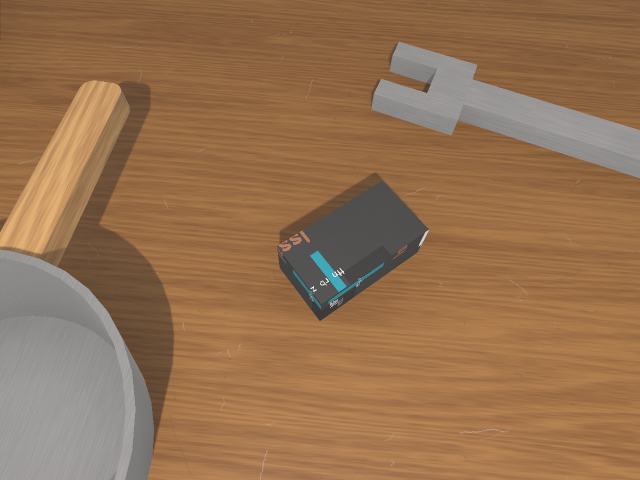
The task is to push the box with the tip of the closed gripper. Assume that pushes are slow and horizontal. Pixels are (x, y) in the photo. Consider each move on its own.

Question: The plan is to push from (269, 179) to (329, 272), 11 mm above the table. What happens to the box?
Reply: It slides, and turns counterclockwise by about 35° (seen from above).

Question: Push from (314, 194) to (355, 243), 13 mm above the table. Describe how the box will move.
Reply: It slides, and turns clockwise by about 25° (seen from above).

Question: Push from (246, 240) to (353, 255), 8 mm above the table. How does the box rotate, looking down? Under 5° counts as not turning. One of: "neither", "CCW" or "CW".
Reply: CCW

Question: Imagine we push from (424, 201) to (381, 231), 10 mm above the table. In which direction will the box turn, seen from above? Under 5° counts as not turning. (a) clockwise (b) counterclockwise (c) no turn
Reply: c

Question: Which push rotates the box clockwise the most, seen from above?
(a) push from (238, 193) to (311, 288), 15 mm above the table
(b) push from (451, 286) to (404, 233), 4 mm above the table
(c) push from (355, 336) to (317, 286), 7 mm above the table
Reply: (c)

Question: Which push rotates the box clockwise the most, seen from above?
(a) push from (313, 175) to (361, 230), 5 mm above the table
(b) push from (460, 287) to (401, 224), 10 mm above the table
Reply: (a)
